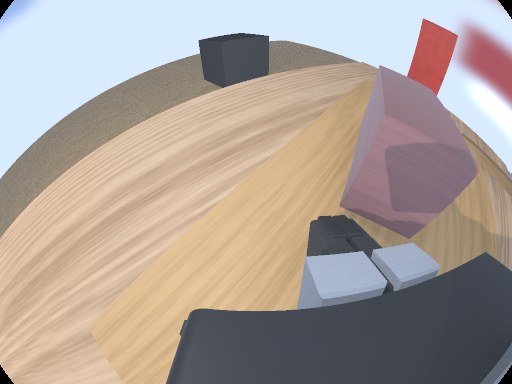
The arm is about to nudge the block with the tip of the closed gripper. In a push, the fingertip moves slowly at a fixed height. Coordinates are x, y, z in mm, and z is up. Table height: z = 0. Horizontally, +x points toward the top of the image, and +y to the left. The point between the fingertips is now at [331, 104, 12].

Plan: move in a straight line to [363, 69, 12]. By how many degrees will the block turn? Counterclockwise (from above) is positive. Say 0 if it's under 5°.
0

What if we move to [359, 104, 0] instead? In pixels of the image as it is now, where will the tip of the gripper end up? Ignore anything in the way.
[315, 207]

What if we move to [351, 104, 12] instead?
[322, 206]

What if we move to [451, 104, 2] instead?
[296, 125]

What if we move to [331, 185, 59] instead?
[140, 186]
